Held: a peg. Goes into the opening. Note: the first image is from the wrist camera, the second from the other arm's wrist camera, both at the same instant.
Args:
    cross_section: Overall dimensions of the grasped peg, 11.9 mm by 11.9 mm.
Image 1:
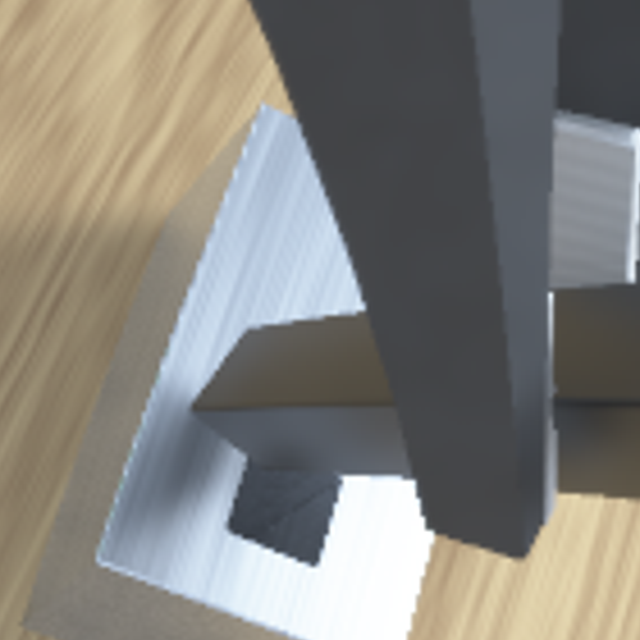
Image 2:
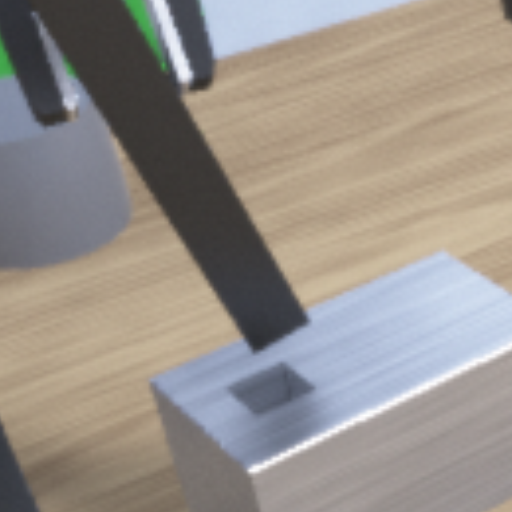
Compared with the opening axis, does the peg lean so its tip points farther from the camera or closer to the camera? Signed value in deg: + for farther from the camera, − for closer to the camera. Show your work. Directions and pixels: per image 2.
If it were straight, the peg would be seen about 60° from end-on
It's seen about 48° from end-on
Its back end leans 60 - 48 = 12° closer to the camera, so its tip points farther from the camera
=> 12
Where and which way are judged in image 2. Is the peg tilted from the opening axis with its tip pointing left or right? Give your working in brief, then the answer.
Tip at (272, 320)
50 mm back along its center line: (147, 114)
If it were straight, that would be at (209, 60)
The difference has a component of 72.9 px left
At about 6.34 px/mm, that's 72.9 / 6.34 = 11.5 mm
Its back end leans asin(11.5 / 50) = 13° that way, so its tip points right
=> Right
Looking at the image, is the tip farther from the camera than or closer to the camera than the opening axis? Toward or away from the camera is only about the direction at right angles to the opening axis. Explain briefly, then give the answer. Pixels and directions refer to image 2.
Image 2: tip at (272, 320), opening at (270, 388)
Image 1: tip at (256, 398), opening at (285, 503)
Let g be the gap along the axis, d the offset away from image 2's camera, and s the offset to the right in image 2
s ≈ 3.2 mm
In image 2 it looks 12.1 mm out along the axis: 0.84 g + 0.54 d = 12.1
In image 1 it looks -11.8 mm across the axis (down is positive): -0.97 d - 0.25 s = -11.8
Solving: g = 7.1 mm, d = 11.3 mm
=> Farther
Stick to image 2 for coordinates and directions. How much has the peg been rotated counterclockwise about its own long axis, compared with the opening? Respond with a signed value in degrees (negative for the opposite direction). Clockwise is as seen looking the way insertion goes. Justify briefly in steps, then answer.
Across its tip, its midline runs from (243, 336) to (300, 304)
Matched to the opening, that would run from (246, 339) to (297, 300)
So it's rolled about 12° clockwise
=> -12
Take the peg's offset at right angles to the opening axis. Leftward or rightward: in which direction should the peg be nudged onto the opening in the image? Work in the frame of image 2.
Leftward
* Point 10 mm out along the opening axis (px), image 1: (322, 479)
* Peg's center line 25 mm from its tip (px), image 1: (358, 394)
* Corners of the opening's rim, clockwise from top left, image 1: (253, 438), (344, 477), (318, 569), (224, 531)
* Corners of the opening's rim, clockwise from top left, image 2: (224, 388), (283, 361), (316, 388), (257, 416)
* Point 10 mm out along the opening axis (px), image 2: (258, 342)
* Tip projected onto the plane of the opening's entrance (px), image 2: (280, 352)
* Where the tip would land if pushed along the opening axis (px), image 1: (231, 419)
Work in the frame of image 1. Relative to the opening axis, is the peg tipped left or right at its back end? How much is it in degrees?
2 degrees right
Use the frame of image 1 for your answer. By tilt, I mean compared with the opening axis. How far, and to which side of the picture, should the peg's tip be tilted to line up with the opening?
2° to the right
